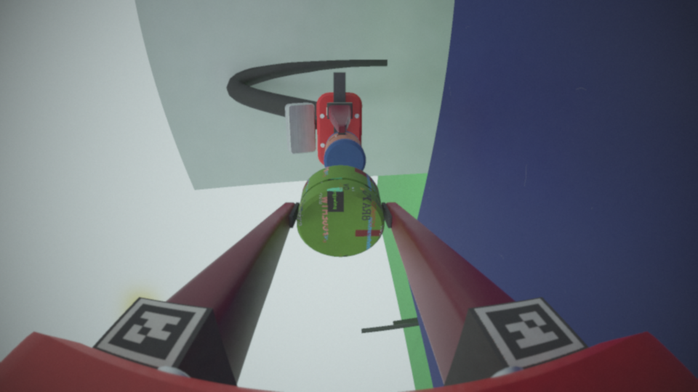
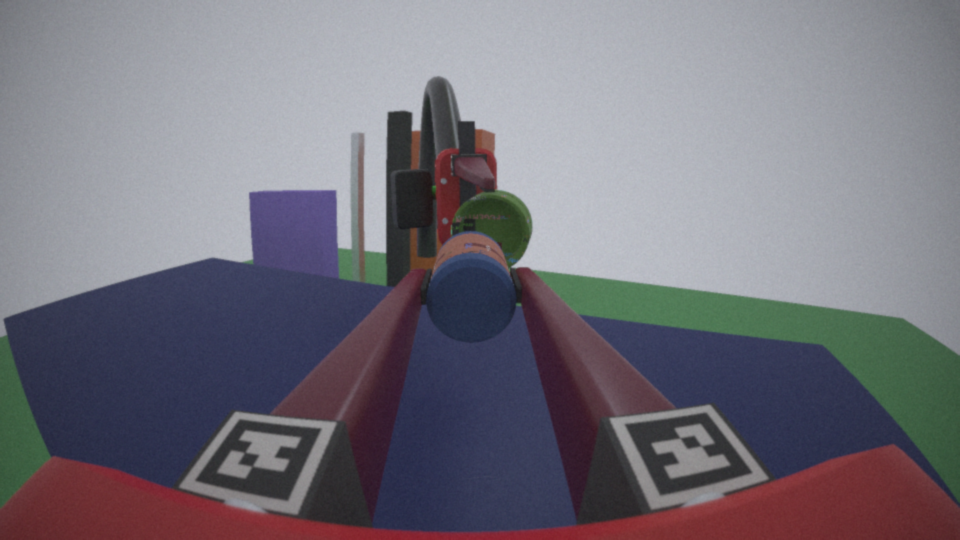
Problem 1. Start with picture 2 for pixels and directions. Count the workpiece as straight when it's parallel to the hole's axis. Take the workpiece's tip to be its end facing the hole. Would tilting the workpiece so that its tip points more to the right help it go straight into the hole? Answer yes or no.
yes
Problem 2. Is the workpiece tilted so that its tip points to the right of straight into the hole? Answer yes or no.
no
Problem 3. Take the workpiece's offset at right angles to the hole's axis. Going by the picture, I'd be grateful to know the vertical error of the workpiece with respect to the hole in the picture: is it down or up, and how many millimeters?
Down, 3.0 mm
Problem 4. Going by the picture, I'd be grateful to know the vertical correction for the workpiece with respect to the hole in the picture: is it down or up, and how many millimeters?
Up, 3.0 mm
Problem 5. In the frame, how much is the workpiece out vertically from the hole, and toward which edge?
3.0 mm, toward the bottom edge
